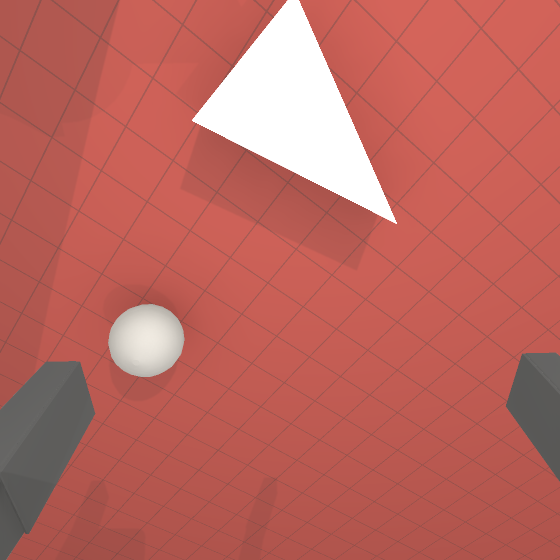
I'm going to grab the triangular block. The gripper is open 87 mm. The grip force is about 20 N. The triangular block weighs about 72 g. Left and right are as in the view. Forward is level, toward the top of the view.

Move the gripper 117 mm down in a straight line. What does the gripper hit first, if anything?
The triangular block
